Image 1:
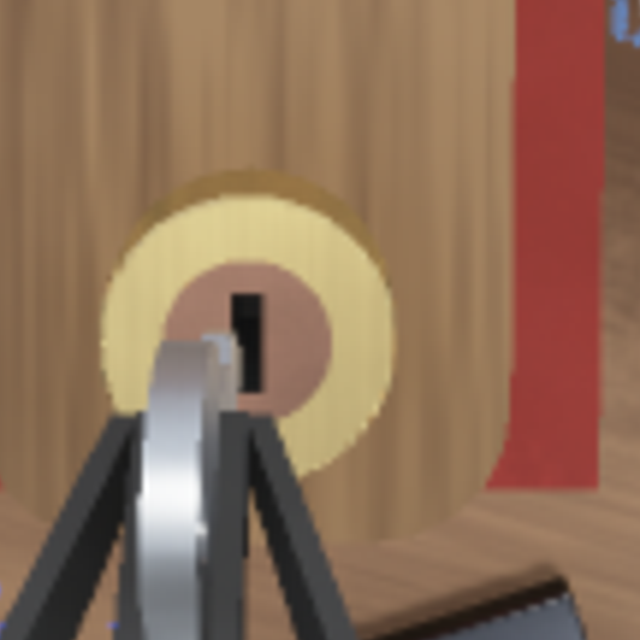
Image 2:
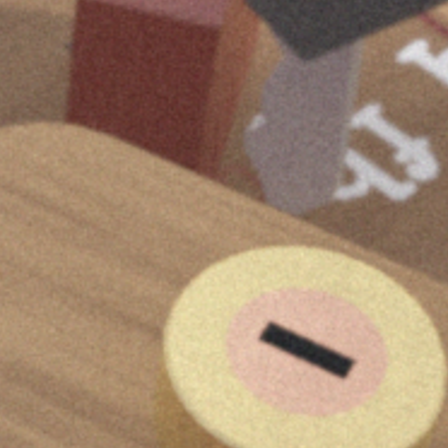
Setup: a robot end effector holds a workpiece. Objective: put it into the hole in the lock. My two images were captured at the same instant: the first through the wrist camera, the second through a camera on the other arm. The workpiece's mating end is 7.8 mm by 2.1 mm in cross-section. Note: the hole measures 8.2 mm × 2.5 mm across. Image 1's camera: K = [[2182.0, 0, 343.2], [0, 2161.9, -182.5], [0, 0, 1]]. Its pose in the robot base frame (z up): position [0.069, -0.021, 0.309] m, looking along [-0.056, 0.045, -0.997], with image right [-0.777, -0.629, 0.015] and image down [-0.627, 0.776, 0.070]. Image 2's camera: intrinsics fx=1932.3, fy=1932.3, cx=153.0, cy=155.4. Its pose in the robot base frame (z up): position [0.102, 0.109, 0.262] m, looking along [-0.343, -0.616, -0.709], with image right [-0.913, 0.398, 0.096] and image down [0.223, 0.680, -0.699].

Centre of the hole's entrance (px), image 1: (247, 343)
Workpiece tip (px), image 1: (224, 362)
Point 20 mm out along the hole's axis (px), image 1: (239, 429)
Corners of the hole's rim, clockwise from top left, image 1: (231, 293), (263, 293), (262, 392), (231, 392)
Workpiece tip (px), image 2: (287, 200)
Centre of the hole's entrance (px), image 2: (306, 350)
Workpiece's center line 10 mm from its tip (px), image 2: (298, 109)
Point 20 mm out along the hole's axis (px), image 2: (346, 187)
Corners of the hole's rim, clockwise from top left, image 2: (269, 320), (356, 360), (344, 381), (256, 340)
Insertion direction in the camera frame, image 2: [-0.10, 0.70, 0.71]
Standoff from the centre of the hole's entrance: 17 mm
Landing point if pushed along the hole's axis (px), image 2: (257, 339)
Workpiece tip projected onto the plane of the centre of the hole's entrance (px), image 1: (233, 294)
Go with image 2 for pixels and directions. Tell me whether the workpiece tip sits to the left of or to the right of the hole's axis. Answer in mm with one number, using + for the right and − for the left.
-4
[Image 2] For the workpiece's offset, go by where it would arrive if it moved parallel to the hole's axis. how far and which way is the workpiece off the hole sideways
4 mm left
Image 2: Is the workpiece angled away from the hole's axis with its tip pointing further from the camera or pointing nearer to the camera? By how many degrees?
Further, 1.5°
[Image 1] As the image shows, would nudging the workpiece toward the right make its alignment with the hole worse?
No
